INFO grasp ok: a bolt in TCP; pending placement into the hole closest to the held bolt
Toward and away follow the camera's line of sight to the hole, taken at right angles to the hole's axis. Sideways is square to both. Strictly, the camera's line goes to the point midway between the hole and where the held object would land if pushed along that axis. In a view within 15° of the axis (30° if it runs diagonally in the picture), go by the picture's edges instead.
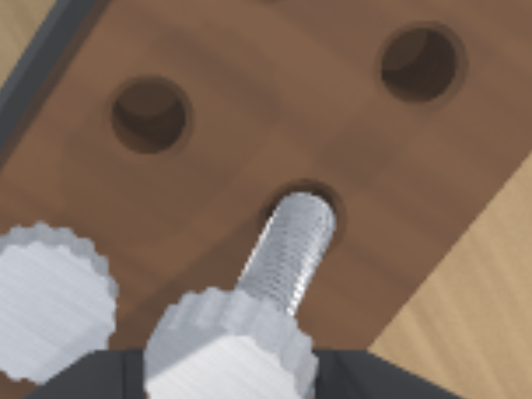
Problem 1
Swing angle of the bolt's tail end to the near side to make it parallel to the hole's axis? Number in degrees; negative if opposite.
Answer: 8
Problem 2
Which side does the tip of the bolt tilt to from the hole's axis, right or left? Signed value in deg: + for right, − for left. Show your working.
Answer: Tip at [306, 217]
30 mm back along its center line: [230, 369]
If it were straight, that would be at [340, 313]
The difference has a component of 124.1 px left
At about 9.2 px/mm, that's 124.1 / 9.2 = 13.5 mm
Its tail end leans asin(13.5 / 30) = 27° that way, so its tip points right
Answer: 27
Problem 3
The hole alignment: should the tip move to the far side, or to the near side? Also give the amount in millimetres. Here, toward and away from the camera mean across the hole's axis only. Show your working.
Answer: Tip at [306, 217], hole at [302, 222]
Gap along the axis ≈ 3.2 mm
Pushed straight in, it lands at [303, 208]
Its miss has a component of 12.3 px to the near side
Scale that way ≈ 7.13 px/mm
Offset = 12.3 / 7.13 = 1.7 mm
Answer: 1.7 mm to the far side
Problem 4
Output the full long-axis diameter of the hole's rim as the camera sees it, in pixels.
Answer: 73
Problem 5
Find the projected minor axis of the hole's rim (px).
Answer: 67
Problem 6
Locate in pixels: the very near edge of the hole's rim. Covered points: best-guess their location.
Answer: [291, 190]
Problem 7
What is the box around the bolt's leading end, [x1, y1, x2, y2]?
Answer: [277, 192, 335, 241]
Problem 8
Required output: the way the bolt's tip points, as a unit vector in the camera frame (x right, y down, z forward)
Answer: [0.37, -0.63, 0.68]
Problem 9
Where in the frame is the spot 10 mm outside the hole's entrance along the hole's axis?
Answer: [312, 250]
